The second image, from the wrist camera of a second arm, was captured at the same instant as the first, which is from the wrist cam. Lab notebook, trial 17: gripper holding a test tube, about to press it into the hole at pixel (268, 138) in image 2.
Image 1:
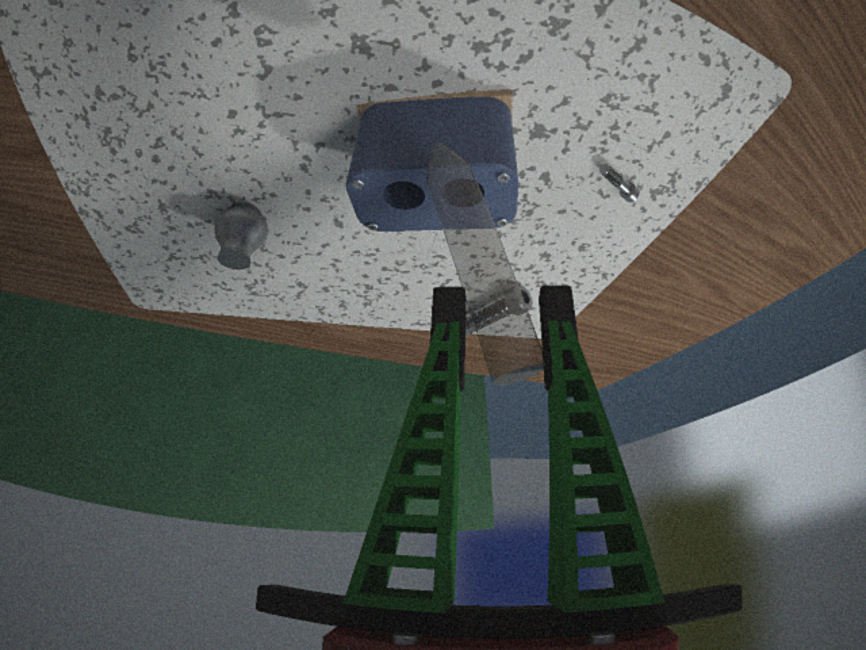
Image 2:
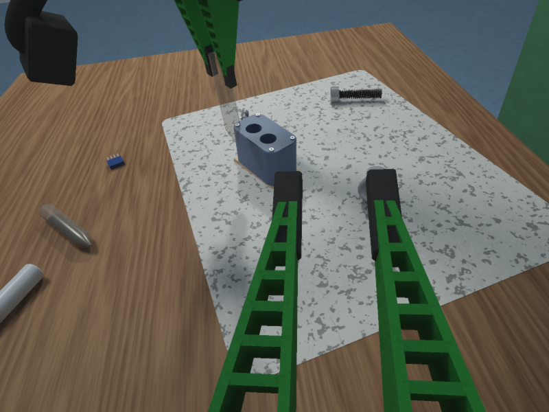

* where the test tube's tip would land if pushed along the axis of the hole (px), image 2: (236, 142)
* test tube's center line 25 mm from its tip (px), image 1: (461, 208)
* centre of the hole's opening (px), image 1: (403, 195)
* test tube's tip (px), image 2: (235, 140)

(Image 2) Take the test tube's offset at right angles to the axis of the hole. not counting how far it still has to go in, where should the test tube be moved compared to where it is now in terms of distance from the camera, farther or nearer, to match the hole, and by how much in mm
farther, 1.6 mm

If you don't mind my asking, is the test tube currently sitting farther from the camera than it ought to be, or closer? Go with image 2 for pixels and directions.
closer
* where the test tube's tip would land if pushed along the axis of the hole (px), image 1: (438, 141)
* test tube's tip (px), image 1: (437, 146)
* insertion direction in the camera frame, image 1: [0.04, -0.90, 0.43]

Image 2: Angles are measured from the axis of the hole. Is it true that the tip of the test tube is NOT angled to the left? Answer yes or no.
yes
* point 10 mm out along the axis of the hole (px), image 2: (267, 129)

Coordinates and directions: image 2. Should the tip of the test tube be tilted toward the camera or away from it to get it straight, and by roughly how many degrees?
Away from the camera, 17°

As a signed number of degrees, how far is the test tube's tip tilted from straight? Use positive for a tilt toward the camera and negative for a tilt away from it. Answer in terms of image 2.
+17°
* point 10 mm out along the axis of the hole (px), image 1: (401, 217)

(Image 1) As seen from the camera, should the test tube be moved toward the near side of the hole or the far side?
far

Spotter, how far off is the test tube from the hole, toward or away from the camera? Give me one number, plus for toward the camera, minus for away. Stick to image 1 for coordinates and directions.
+27.0 mm
